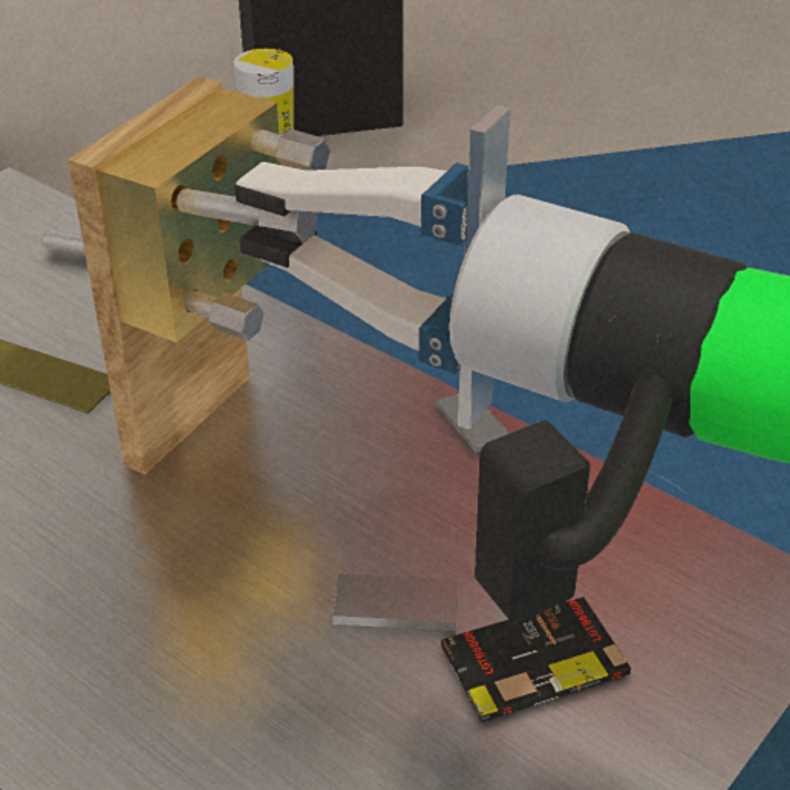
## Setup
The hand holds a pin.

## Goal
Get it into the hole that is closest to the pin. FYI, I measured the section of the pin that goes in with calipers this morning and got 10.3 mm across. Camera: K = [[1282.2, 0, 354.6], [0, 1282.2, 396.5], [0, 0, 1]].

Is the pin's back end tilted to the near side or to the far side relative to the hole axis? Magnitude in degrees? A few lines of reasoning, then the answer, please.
Tip at (182, 200)
50 mm back along its center line: (275, 216)
If it were straight, that would be at (278, 230)
The difference has a component of 5.3 px to the near side
At about 1.23 px/mm, that's 5.3 / 1.23 = 4.3 mm
Its back end leans asin(4.3 / 50) = 5° that way, so its tip points to the far side
Answer: 5 deg to the near side
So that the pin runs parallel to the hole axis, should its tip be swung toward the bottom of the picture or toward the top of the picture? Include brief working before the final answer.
Tip at (182, 200)
50 mm back along its center line: (275, 216)
If it were straight, that would be at (278, 230)
The difference has a component of 12.8 px toward the top of the picture
At about 2.42 px/mm, that's 12.8 / 2.42 = 5.3 mm
Its back end leans asin(5.3 / 50) = 6° that way, so its tip points toward the bottom of the picture
Answer: Up
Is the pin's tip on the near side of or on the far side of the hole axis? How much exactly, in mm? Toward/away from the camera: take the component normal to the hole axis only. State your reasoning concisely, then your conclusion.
Tip at (182, 200), hole at (179, 197)
Gap along the axis ≈ 0.7 mm
Pushed straight in, it lands at (181, 199)
Its miss has a component of 3.2 px to the far side
Scale that way ≈ 1.34 px/mm
Offset = 3.2 / 1.34 = 2.4 mm
Answer: 2.4 mm to the far side
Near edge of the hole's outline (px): (171, 195)
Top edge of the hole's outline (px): (182, 184)
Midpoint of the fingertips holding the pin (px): (253, 207)
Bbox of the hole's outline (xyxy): [171, 184, 187, 209]
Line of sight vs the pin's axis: 50 deg
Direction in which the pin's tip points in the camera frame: [-0.84, -0.21, 0.50]
